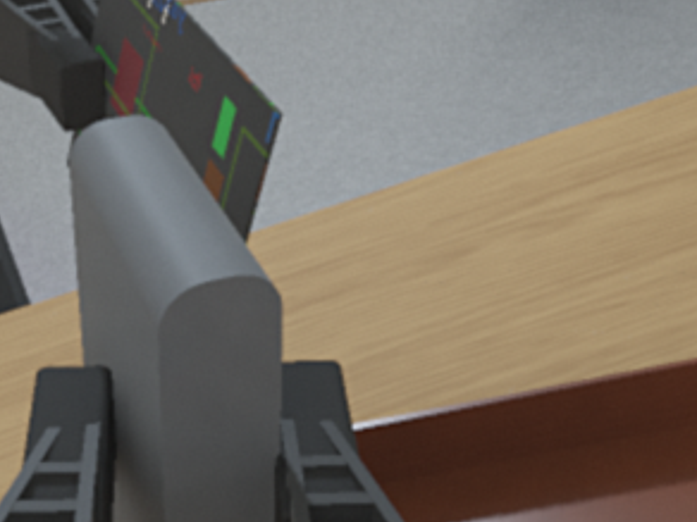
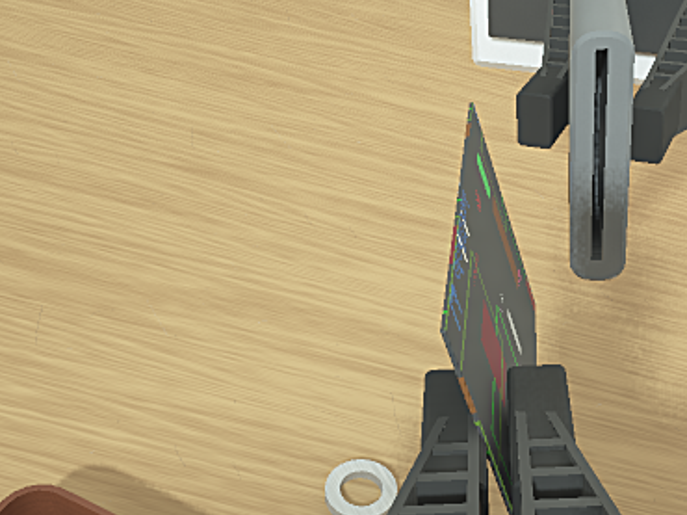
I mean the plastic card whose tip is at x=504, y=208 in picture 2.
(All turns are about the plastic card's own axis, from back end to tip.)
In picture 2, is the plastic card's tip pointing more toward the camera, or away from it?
away
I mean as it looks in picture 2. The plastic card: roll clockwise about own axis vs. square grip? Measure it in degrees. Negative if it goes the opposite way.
-14
